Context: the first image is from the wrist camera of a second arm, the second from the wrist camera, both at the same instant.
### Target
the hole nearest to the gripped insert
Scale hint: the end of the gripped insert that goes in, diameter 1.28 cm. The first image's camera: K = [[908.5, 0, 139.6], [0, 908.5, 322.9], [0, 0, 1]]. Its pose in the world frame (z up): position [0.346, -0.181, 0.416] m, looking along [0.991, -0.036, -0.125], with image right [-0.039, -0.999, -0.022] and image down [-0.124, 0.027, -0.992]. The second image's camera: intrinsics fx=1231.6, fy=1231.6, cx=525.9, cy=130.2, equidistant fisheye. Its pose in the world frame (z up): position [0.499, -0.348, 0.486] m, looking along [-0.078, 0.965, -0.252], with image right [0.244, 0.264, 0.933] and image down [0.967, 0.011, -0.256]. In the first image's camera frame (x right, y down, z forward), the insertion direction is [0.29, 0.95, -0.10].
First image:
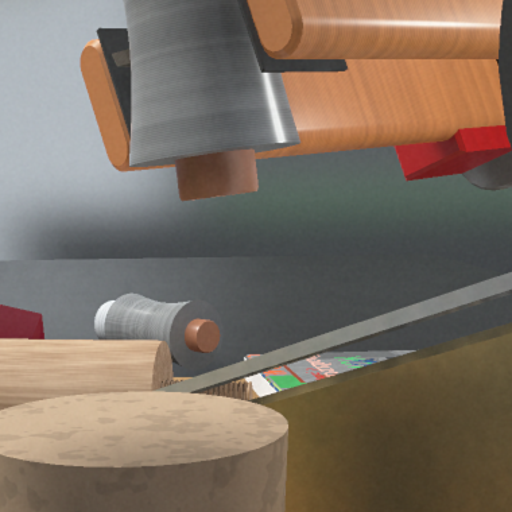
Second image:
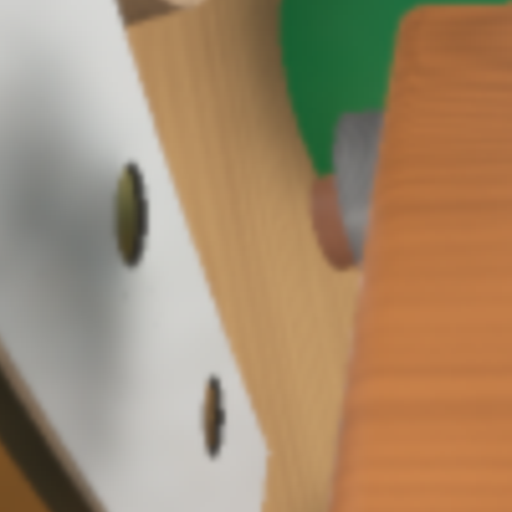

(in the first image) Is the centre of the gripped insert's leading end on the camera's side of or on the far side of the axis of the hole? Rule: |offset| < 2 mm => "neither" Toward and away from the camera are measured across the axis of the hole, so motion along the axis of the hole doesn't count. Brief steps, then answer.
The first image: tip at (219, 196), hole at (279, 352)
The second image: tip at (327, 225), hole at (132, 215)
Let g be the gap along the axis, d the offset away from the first image's camera, and s the offset to the right in the first image
s ≈ -1.4 mm
In the first image it looks 26.7 mm out along the axis: 1.0 g - 0.02 d = 26.7
In the second image it looks 1.5 mm across the axis (down is positive): 0.99 d - 0.15 s = 1.5
Solving: g = 26.7 mm, d = 1.3 mm
So: neither
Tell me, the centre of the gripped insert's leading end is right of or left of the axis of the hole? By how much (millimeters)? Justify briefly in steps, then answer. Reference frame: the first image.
Tip at (219, 196), hole at (279, 352)
Gap along the axis ≈ 26.8 mm
Pushed straight in, it lands at (270, 355)
Its miss has a component of 8.9 px left
Scale that way ≈ 6.42 px/mm
Offset = 8.9 / 6.42 = 1.4 mm
So: 1.4 mm left
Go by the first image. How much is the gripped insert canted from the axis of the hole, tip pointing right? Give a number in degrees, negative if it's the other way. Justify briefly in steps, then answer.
Tip at (219, 196)
20 mm back along its center line: (203, 69)
If it were straight, that would be at (181, 81)
The difference has a component of 24.3 px right
At about 6.29 px/mm, that's 24.3 / 6.29 = 3.9 mm
Its back end leans asin(3.9 / 20) = 11° that way, so its tip points left
So: -11
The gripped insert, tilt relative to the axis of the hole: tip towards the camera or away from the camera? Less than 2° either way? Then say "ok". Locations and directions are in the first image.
Away
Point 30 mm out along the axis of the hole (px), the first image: (220, 173)
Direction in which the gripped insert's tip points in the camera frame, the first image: [0.13, 0.98, 0.12]
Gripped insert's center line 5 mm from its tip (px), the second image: (362, 216)
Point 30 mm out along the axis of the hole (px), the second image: (350, 214)
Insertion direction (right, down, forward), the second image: [-1.00, 0.02, 0.00]
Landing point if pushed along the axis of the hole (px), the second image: (134, 226)
